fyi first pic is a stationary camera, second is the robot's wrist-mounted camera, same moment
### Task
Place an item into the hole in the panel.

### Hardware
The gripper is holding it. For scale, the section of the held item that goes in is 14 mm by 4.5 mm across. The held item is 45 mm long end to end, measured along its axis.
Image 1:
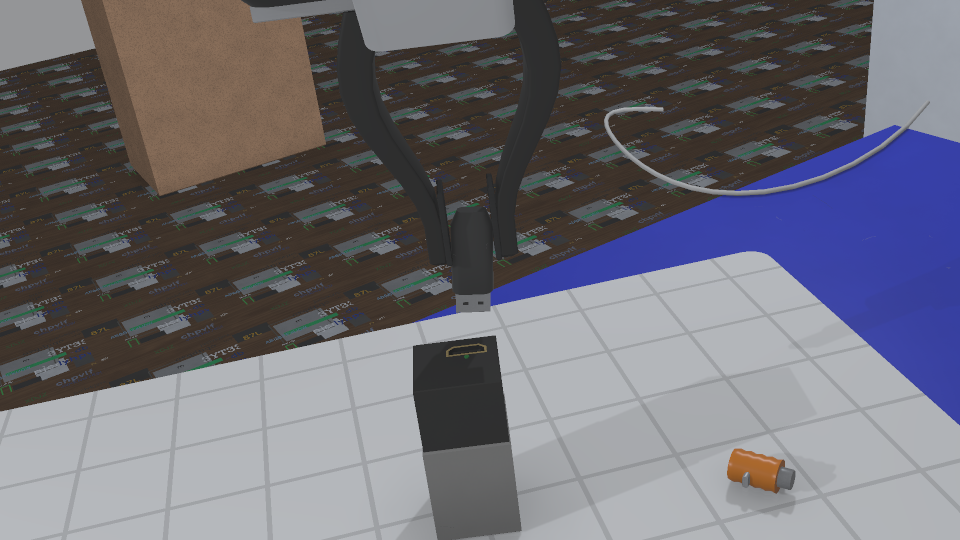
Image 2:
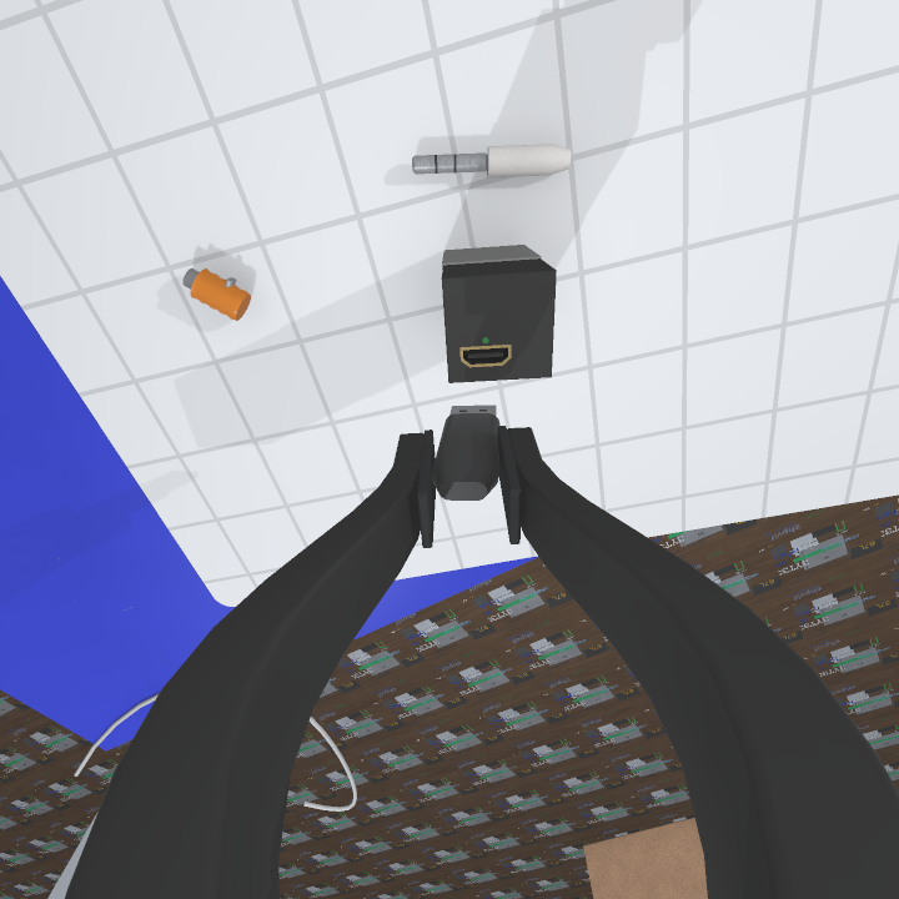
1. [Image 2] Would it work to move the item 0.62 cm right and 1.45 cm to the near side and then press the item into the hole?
No. Swing the item's tail end 6° right, pivoting on its leading end. Then make that move, and guide it straight in.
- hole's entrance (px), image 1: (466, 349)
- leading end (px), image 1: (473, 309)
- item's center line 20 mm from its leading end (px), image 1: (472, 266)
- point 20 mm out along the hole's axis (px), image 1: (460, 306)
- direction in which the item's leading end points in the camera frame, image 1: [0.01, 0.88, 0.47]
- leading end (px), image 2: (474, 411)
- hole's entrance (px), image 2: (485, 356)
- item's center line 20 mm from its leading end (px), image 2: (469, 441)
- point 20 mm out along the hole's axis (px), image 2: (490, 377)
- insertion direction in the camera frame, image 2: [0.01, -0.48, 0.88]
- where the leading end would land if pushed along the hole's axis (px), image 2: (473, 400)
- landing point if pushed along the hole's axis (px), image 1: (475, 328)
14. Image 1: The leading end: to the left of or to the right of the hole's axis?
right
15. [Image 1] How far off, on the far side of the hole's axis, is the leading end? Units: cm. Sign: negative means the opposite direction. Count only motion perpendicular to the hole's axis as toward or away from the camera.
1.49
